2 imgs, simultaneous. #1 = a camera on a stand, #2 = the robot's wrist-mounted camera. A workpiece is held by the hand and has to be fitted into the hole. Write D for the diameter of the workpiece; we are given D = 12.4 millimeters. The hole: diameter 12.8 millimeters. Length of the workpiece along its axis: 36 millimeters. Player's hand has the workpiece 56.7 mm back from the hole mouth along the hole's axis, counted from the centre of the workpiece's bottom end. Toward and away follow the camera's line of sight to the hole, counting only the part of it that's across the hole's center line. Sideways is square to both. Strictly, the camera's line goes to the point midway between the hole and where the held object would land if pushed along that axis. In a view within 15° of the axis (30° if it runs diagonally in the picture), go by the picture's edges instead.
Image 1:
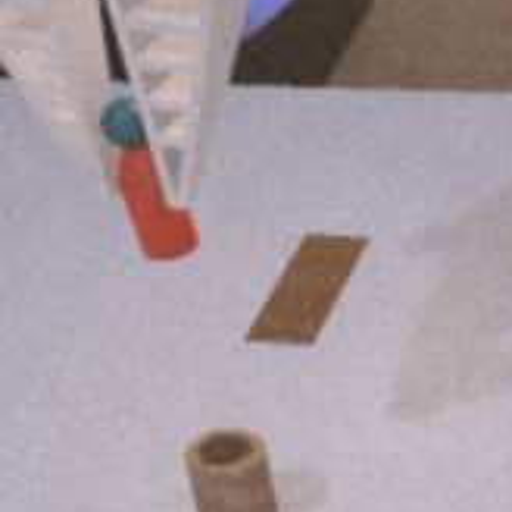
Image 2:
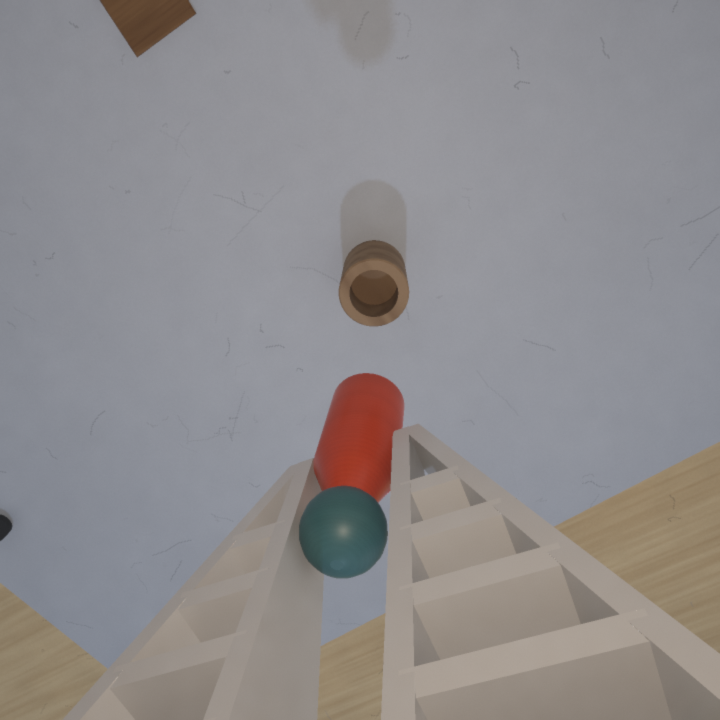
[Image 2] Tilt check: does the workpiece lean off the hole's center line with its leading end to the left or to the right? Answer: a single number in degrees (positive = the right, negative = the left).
5.0

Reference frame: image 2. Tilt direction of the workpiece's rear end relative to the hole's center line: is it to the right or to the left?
Left

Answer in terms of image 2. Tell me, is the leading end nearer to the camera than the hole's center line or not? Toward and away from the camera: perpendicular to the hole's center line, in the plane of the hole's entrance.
No

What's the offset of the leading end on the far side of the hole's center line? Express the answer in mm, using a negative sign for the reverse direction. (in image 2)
2

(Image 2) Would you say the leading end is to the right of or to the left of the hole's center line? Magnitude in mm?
Left, 1 mm

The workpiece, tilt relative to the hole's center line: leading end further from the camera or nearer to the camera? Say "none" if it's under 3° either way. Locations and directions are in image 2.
Nearer
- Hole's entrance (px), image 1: (224, 449)
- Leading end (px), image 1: (171, 248)
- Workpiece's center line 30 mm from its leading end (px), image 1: (129, 126)
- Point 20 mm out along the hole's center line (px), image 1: (210, 381)
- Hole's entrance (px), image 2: (373, 293)
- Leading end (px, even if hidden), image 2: (368, 403)
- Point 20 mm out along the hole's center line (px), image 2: (373, 319)
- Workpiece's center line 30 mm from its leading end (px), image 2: (344, 527)
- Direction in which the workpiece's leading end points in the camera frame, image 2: [0.12, -0.46, 0.88]
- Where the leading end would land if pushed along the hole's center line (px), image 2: (371, 301)
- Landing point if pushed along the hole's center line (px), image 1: (216, 453)
